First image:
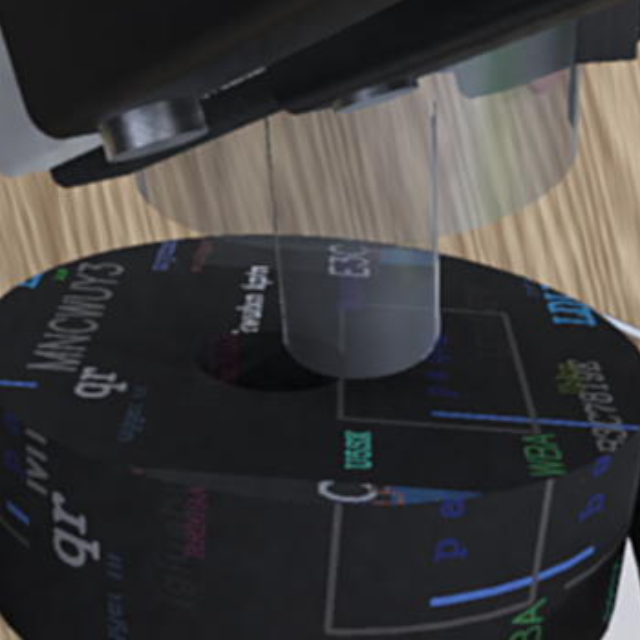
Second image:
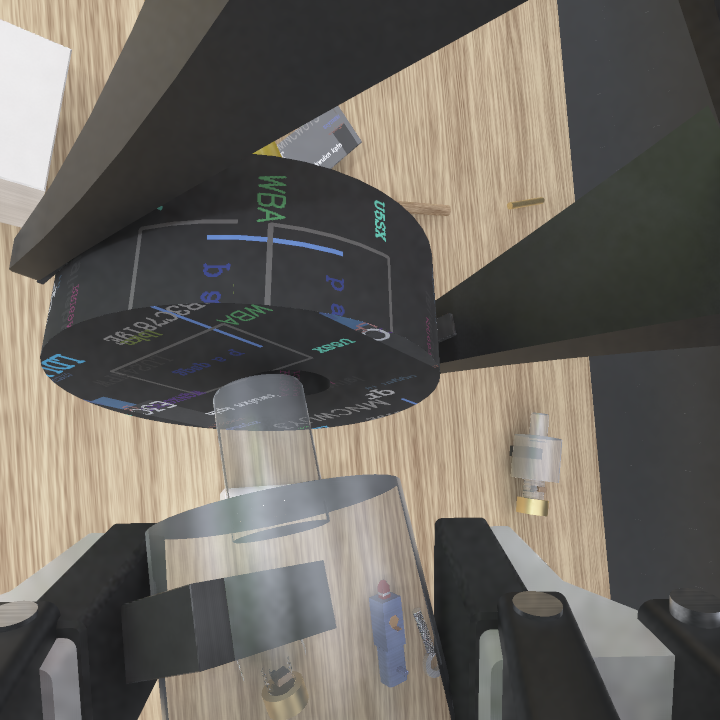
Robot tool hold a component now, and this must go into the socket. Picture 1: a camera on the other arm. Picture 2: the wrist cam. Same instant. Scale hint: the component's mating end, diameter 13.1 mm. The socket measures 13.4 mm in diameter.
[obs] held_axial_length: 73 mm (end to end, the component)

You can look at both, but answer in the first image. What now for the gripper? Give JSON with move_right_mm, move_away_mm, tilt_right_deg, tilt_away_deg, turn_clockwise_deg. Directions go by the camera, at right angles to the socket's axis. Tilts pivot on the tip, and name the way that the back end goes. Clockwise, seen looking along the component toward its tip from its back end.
{"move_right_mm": -7.5, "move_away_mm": 1.3, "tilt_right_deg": 7, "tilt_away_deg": 9, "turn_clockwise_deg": 0}
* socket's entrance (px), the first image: (271, 359)
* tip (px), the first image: (361, 338)
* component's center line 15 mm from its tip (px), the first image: (352, 175)
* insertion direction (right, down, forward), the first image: [-0.04, 0.91, 0.42]
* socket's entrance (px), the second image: (288, 383)
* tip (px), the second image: (257, 390)
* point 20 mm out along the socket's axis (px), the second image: (285, 513)
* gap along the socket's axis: 3.1 mm
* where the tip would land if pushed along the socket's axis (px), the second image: (258, 370)
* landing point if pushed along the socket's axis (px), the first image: (358, 372)

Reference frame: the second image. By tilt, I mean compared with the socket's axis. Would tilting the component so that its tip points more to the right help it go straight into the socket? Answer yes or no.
yes

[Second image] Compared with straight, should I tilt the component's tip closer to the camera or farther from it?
Closer to the camera.

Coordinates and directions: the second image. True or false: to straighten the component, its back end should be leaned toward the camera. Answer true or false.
false
